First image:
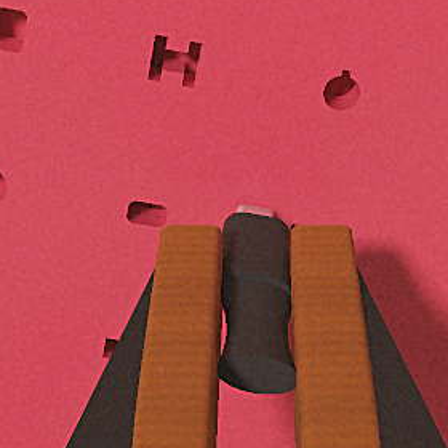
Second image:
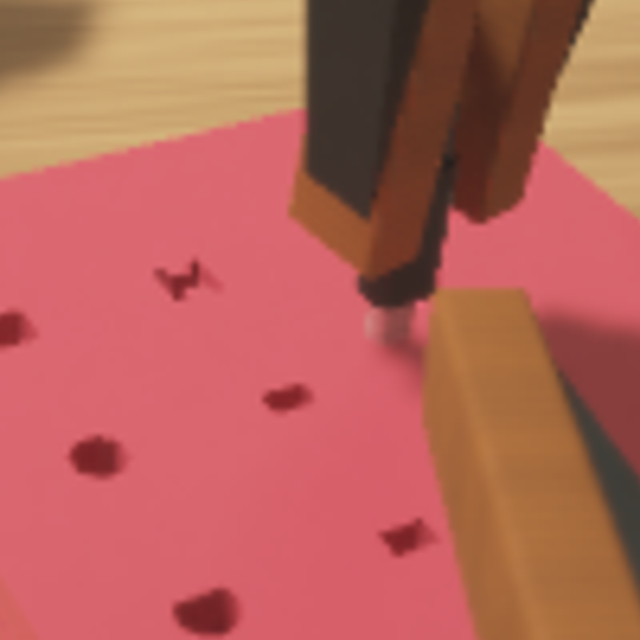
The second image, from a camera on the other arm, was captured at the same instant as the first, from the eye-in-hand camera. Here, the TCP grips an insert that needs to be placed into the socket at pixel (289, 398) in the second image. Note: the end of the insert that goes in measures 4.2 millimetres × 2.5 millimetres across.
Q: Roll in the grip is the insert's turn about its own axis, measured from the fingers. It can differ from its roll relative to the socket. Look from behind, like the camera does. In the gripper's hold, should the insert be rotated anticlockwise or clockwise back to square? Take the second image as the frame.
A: It should be rotated anticlockwise by 11.5 degrees.

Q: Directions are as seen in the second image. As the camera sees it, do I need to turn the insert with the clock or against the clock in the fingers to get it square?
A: against

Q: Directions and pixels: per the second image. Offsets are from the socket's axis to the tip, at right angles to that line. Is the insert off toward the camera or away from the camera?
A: away from the camera

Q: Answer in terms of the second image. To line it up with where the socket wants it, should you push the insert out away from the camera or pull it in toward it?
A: Pull in

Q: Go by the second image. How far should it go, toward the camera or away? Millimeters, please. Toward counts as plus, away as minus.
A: +9.3 mm

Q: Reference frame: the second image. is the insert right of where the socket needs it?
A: yes
